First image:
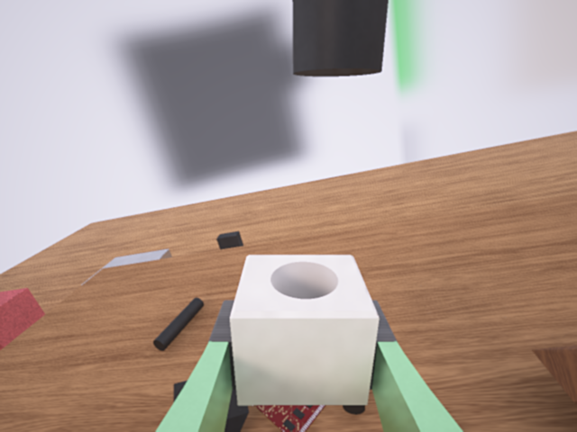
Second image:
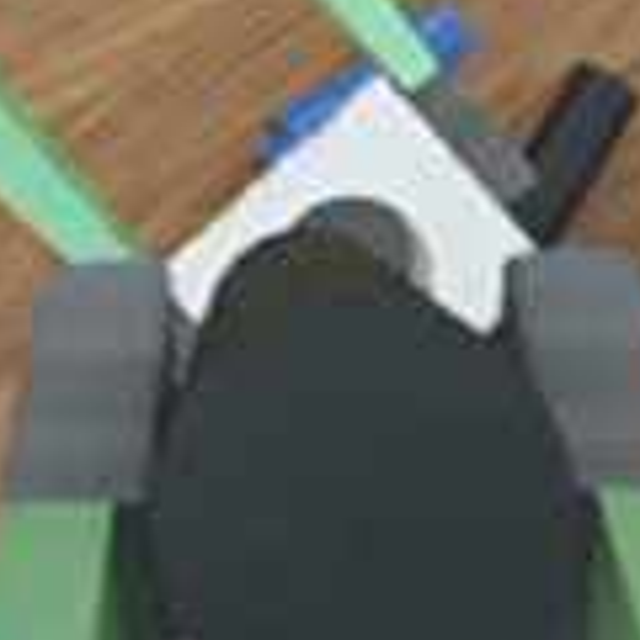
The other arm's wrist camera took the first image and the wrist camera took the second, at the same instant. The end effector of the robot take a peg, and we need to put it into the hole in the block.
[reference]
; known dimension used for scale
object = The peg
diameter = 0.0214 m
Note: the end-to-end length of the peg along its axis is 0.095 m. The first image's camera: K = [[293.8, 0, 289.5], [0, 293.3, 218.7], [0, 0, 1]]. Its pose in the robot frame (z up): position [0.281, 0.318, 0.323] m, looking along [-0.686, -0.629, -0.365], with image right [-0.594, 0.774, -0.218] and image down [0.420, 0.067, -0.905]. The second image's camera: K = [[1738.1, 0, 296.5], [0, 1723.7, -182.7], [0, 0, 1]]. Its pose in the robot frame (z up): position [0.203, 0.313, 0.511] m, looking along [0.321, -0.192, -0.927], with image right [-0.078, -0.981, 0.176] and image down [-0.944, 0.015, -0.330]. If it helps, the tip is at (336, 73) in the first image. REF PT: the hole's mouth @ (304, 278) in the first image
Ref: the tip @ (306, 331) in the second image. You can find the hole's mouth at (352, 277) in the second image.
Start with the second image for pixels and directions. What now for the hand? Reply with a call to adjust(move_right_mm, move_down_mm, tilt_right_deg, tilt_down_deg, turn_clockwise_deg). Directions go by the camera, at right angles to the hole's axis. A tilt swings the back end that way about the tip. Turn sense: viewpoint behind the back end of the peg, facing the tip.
adjust(7.9, -1.0, 0, 1, 0)
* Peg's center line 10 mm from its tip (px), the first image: (338, 25)
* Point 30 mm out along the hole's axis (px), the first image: (306, 192)
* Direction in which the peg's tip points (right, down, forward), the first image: [0.01, 0.93, 0.37]
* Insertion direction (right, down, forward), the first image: [0.00, 0.93, 0.37]
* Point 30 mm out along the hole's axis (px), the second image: (365, 296)
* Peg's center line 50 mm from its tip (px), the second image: (326, 395)
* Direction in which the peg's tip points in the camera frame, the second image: [-0.03, 0.20, 0.98]
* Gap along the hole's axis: 61.5 mm
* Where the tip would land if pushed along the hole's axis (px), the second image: (295, 284)
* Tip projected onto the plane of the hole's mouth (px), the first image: (325, 286)

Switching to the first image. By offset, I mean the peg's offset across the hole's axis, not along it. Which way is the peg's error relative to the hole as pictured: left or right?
Right

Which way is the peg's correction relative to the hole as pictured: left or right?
Left
